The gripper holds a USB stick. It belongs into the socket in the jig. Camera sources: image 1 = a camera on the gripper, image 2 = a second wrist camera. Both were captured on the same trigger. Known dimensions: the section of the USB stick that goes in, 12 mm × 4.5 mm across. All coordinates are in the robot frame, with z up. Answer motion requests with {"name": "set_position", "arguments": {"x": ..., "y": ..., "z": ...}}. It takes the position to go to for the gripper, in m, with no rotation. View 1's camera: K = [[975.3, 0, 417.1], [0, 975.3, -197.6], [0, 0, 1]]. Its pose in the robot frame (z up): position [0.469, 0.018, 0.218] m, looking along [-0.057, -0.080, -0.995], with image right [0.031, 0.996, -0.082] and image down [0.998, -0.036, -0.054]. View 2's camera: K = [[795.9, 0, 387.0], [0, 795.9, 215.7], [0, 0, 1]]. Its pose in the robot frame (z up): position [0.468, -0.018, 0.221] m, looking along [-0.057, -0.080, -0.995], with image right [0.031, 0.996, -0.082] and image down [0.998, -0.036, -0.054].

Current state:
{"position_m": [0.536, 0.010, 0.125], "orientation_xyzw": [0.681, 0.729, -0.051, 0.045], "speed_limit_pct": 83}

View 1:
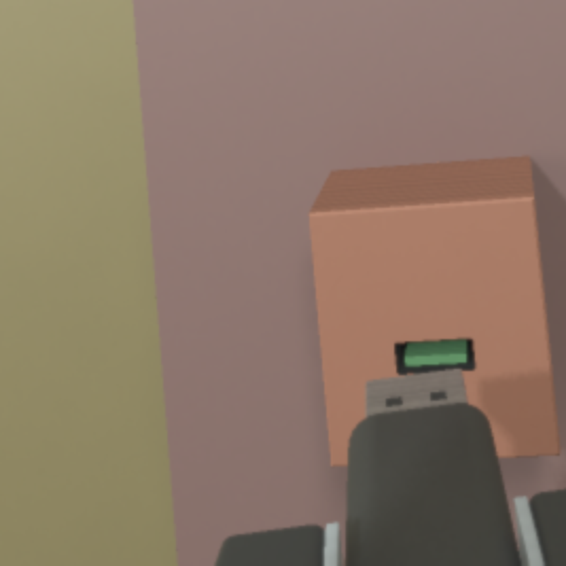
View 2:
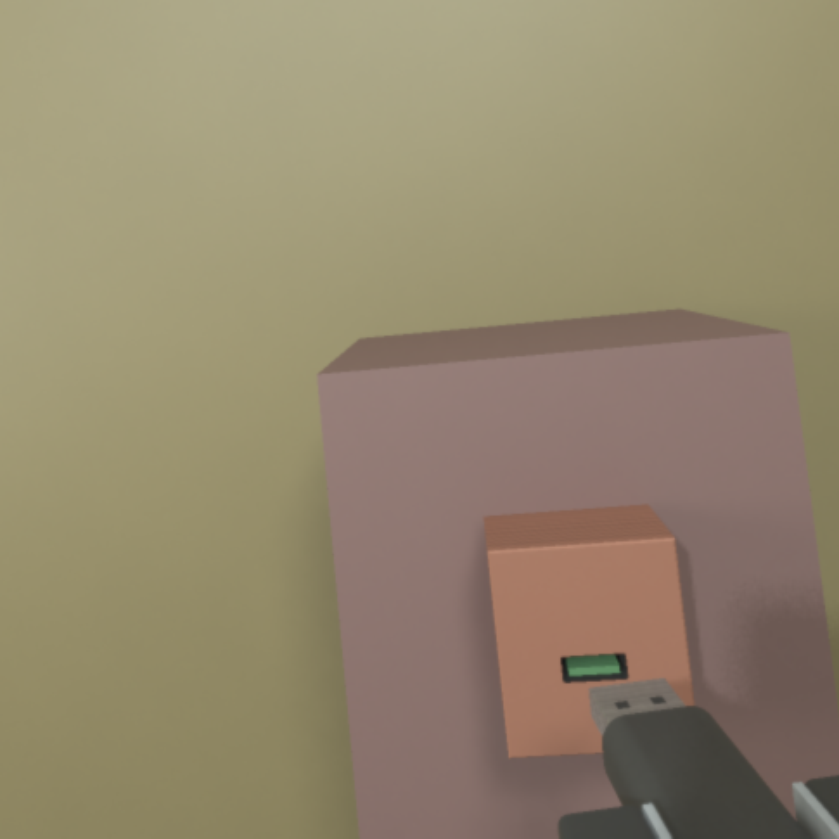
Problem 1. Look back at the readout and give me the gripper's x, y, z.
[0.536, 0.010, 0.125]
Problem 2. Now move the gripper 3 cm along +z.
{"name": "set_position", "arguments": {"x": 0.536, "y": 0.010, "z": 0.155}}
